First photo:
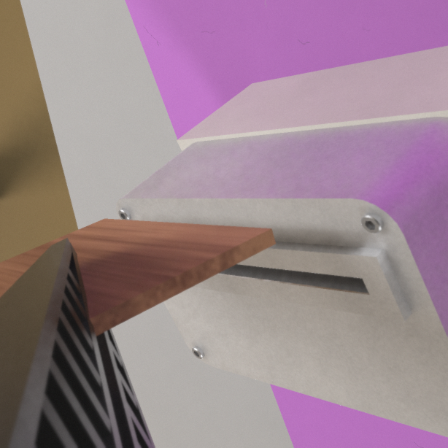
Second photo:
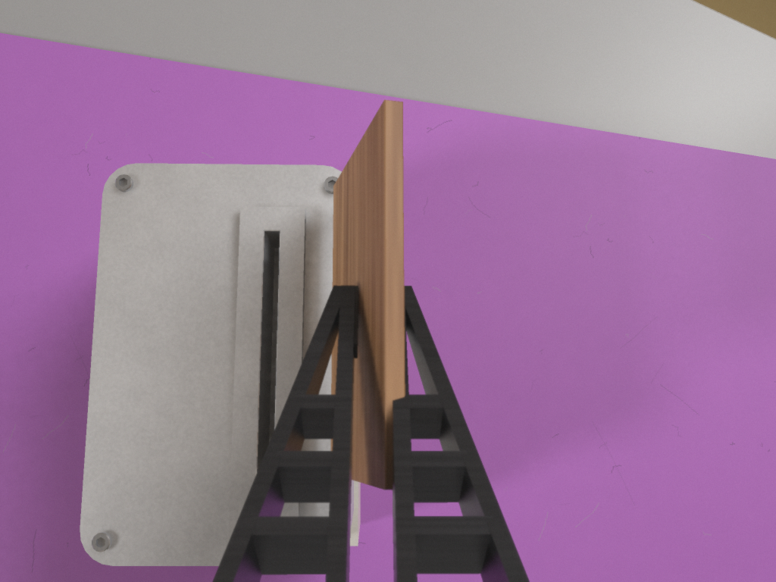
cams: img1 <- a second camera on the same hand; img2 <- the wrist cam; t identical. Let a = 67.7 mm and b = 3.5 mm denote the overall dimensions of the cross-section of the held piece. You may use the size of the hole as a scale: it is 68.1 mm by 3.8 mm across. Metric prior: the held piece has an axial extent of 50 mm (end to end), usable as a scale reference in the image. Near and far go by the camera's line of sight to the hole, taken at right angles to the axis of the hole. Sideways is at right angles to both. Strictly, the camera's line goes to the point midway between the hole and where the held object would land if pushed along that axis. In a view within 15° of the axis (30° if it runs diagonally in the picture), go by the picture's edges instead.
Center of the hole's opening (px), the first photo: x=249, y=272
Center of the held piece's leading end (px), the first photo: x=177, y=228
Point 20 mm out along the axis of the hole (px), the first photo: x=197, y=321
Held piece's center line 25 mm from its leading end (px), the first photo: x=96, y=265
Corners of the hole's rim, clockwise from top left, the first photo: x=163, y=256, x=361, y=279, x=368, y=293, x=169, y=267
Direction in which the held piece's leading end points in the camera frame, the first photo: [0.83, -0.31, 0.47]
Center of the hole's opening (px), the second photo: x=268, y=368
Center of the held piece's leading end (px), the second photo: x=339, y=324
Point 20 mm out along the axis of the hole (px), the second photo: x=255, y=362
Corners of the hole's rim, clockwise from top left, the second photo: x=264, y=230, x=279, y=230, x=272, y=514, x=255, y=514
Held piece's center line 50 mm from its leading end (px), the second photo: x=394, y=285
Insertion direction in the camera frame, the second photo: [-0.02, 0.16, 0.99]
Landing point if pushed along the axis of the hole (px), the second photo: x=340, y=328
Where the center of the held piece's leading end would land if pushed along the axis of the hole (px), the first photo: x=195, y=213

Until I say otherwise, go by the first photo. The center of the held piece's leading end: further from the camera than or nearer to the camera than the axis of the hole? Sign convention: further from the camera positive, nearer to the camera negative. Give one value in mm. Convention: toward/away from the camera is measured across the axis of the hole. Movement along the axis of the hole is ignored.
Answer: 0

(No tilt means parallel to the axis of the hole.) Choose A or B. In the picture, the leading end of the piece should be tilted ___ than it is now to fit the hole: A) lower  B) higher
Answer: B

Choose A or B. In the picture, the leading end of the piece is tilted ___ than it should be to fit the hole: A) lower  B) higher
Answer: A

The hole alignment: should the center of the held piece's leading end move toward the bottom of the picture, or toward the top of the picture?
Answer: Down

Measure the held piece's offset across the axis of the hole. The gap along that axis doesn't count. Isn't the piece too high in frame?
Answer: Yes

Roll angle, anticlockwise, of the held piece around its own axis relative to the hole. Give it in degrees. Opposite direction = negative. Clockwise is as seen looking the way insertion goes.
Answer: 0.2

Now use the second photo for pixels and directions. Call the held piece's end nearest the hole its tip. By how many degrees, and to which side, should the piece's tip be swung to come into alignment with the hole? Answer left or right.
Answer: 13.4 degrees, right
